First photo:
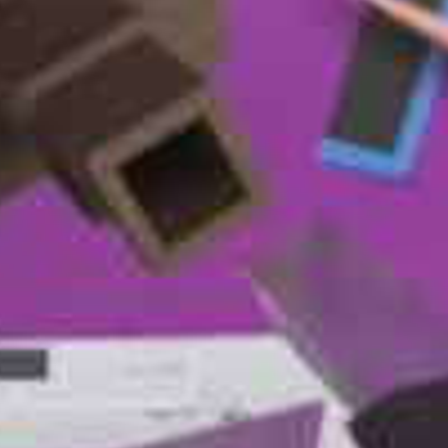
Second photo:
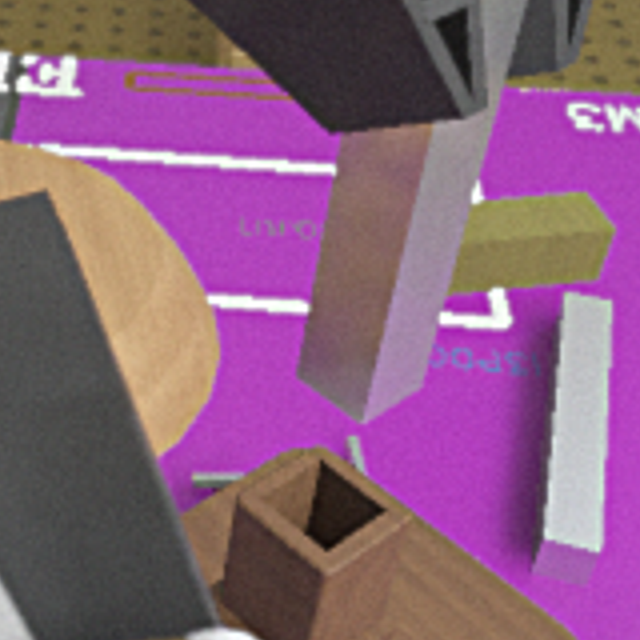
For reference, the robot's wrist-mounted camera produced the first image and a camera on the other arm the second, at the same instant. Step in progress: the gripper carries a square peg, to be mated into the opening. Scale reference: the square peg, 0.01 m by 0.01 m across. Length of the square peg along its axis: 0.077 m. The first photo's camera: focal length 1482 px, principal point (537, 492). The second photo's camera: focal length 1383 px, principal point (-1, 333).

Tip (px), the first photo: (303, 275)
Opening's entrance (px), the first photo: (184, 182)
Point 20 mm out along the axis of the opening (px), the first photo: (251, 250)
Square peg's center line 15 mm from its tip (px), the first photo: (367, 337)
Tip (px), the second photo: (357, 382)
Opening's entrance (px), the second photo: (323, 504)
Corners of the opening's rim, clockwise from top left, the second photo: (260, 498), (321, 459), (387, 510), (326, 552)
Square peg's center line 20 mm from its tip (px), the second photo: (389, 242)
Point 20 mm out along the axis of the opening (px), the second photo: (349, 391)
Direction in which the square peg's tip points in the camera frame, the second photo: [0.00, 0.76, 0.65]
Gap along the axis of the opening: 25 mm
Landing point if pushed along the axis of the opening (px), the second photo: (324, 526)
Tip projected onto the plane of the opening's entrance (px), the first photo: (215, 190)
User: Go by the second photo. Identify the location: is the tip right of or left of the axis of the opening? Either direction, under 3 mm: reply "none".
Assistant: none
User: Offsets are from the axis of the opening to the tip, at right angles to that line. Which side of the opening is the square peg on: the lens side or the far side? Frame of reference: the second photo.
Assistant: the lens side
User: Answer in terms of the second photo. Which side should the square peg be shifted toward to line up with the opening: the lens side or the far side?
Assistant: the far side
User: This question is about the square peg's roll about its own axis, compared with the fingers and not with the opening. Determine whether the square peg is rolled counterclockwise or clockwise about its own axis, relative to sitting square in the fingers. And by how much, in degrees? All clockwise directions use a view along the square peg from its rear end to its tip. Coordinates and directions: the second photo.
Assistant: 0.0 degrees
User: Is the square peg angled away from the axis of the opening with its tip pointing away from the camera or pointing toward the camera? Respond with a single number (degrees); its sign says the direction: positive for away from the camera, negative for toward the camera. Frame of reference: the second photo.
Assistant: 0.0
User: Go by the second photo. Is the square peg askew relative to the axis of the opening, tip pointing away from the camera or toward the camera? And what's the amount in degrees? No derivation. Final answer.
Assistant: 0.0 degrees
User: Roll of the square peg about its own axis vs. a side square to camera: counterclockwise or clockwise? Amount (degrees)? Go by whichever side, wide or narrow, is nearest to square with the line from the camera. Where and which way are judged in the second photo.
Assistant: 33.1 degrees clockwise
